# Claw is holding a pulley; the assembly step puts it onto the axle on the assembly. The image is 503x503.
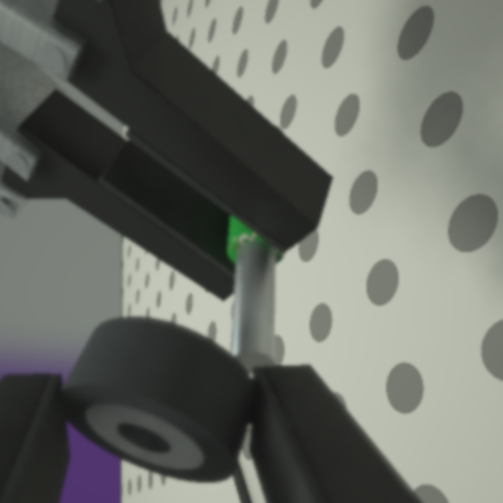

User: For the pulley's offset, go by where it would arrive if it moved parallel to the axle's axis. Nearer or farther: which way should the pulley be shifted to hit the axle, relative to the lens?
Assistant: Farther

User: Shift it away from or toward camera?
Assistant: Away

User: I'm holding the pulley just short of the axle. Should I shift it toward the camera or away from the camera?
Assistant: I should shift it away from the camera.

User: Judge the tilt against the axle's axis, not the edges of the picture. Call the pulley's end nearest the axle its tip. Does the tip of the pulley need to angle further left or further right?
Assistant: Further left

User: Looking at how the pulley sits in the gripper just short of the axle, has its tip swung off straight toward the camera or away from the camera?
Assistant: Its tip has swung 2° away from the camera.

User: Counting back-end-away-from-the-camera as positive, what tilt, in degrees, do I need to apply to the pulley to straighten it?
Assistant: 2 degrees

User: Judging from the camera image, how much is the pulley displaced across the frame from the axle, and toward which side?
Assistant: 13.0 mm toward the left

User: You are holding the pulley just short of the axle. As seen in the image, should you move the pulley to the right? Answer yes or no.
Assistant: Yes

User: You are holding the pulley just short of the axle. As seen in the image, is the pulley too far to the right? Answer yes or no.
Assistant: No
